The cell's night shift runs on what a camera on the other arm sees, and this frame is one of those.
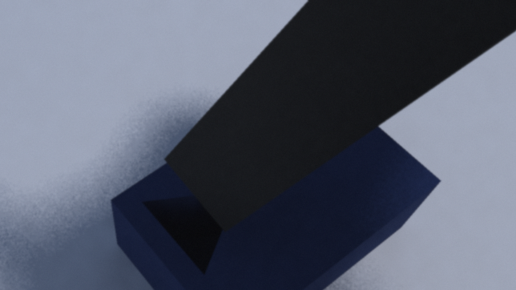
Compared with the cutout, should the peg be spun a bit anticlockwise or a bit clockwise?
clockwise

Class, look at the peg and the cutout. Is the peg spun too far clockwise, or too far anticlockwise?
anticlockwise

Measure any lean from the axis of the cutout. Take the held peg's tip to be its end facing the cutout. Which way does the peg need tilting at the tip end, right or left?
Right

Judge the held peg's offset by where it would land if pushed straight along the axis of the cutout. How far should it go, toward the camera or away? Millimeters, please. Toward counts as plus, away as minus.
+5 mm

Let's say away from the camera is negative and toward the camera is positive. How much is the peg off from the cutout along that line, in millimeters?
-5 mm

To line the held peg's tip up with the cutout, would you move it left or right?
left

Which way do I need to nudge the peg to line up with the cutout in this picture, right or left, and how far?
Left, 2 mm
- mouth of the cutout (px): (194, 221)
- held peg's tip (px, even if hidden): (209, 183)
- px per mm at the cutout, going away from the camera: 3.7
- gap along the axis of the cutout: 11 mm
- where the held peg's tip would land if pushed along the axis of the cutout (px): (205, 205)
